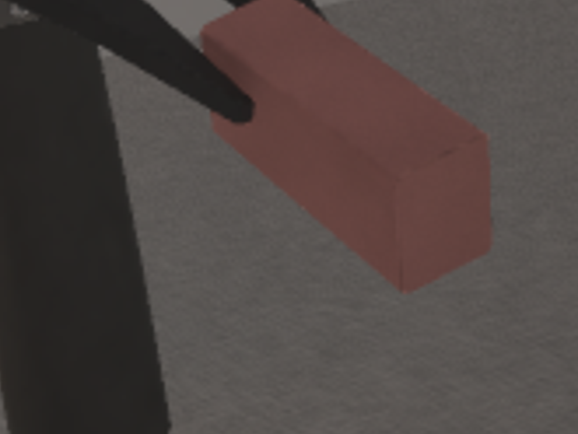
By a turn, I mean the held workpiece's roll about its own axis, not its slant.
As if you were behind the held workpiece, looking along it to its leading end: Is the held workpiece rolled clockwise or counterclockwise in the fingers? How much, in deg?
14° clockwise
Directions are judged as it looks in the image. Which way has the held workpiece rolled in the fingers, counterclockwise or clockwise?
counterclockwise
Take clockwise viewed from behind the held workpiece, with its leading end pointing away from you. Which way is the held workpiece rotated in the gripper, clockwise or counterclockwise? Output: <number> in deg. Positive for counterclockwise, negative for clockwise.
-14
